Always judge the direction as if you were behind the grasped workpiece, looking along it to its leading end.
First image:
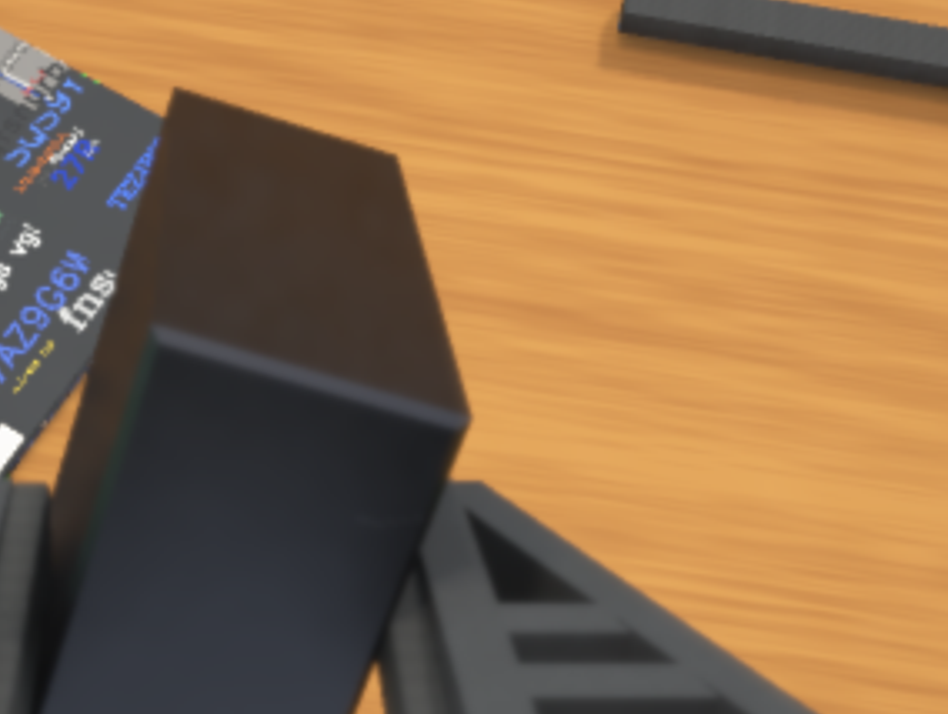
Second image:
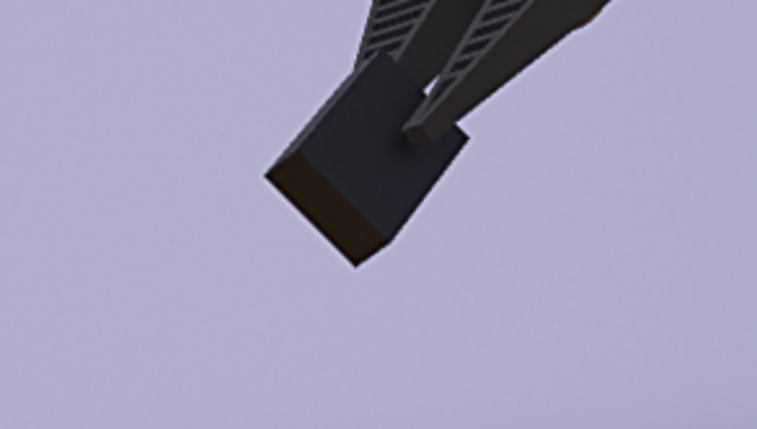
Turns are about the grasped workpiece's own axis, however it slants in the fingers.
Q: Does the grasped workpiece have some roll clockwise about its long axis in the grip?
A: yes
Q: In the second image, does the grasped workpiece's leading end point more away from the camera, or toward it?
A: toward
